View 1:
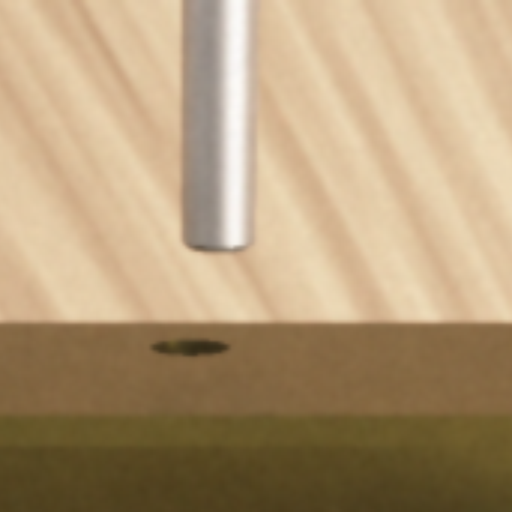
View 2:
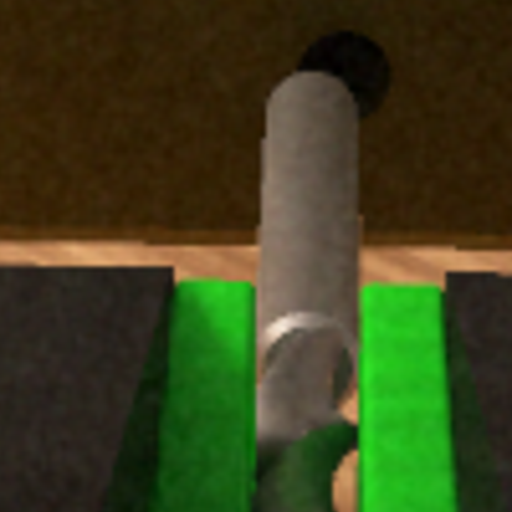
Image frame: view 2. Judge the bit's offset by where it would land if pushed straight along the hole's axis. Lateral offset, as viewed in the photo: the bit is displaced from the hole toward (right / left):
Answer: Left
